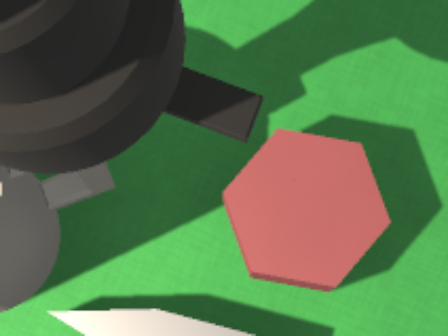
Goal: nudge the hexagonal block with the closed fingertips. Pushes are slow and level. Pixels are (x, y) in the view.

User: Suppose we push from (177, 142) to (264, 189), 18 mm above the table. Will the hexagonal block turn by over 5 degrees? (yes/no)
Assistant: no

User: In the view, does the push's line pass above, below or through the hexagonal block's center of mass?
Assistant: Through it

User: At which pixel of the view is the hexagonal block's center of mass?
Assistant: (304, 212)

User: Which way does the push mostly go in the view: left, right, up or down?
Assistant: right
